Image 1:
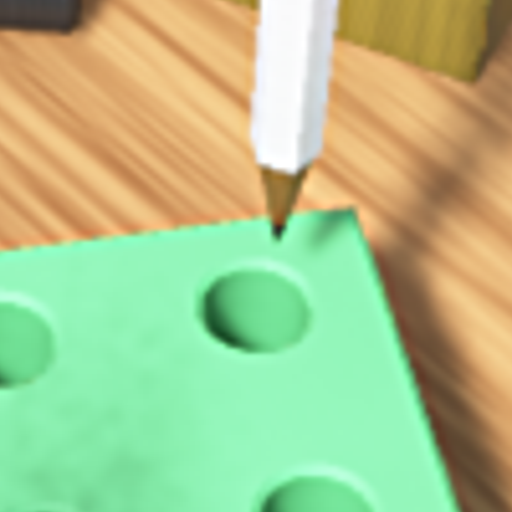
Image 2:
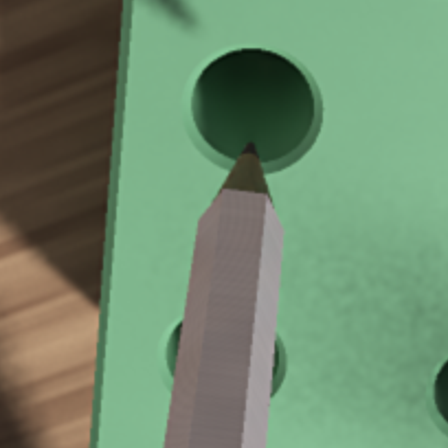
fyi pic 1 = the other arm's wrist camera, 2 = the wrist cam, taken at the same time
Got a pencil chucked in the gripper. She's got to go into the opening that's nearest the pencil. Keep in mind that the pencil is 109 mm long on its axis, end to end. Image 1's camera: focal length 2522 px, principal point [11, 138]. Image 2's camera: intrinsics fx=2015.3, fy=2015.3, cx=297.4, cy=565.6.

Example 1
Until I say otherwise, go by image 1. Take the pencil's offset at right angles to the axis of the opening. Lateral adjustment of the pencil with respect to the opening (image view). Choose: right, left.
Left
